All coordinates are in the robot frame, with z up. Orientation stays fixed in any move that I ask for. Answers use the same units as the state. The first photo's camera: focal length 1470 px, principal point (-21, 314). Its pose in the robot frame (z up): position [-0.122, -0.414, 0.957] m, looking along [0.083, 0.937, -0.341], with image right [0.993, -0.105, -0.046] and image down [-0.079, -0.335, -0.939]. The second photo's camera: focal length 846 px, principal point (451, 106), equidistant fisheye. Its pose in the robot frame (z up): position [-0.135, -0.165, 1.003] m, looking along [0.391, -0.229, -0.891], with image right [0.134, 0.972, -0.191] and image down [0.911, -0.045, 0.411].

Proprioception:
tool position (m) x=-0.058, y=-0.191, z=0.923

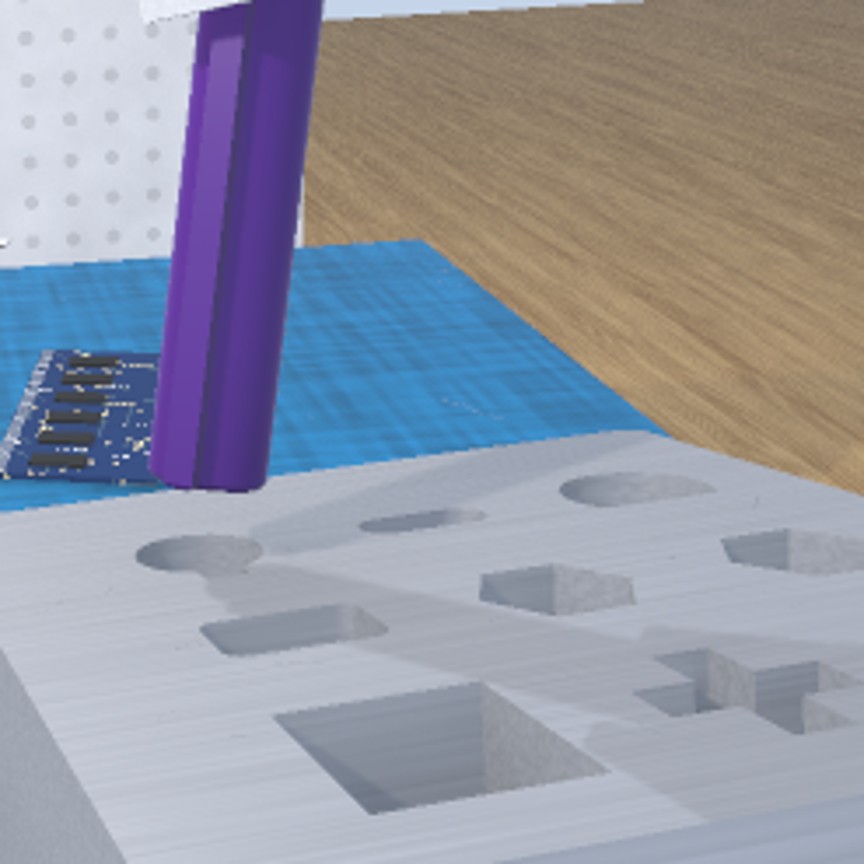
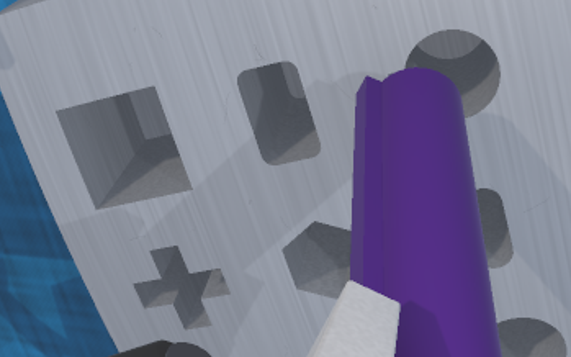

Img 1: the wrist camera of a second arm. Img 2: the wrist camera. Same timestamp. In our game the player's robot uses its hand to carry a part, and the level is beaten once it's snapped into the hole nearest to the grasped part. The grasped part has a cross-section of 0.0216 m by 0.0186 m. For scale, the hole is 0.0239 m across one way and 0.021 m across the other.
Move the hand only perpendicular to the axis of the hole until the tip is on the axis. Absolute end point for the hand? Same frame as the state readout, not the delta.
x=-0.058, y=-0.183, z=0.921
